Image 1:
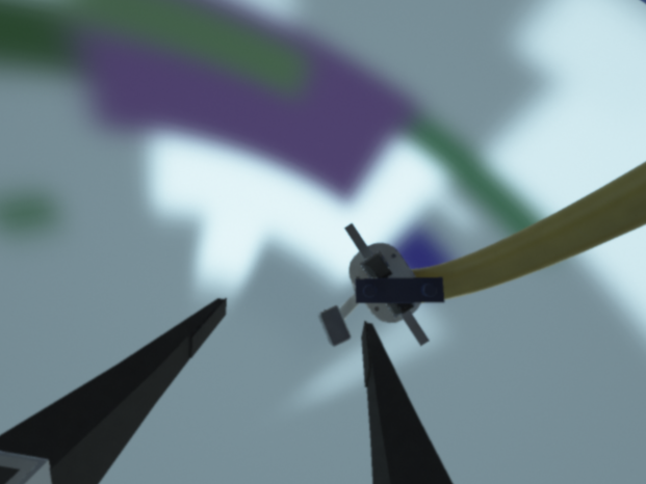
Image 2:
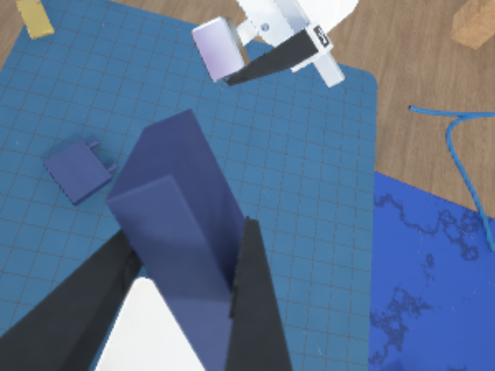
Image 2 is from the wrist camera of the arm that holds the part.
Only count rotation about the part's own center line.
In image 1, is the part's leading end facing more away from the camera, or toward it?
Toward
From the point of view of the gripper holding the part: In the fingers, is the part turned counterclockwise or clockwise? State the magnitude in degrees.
Counterclockwise, 31 degrees
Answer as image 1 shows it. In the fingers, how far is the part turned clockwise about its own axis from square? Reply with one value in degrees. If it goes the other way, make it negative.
31
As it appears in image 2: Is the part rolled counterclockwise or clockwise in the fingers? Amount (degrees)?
Counterclockwise, 31 degrees
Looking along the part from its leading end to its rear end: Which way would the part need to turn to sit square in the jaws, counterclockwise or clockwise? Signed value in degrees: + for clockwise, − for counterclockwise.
-31
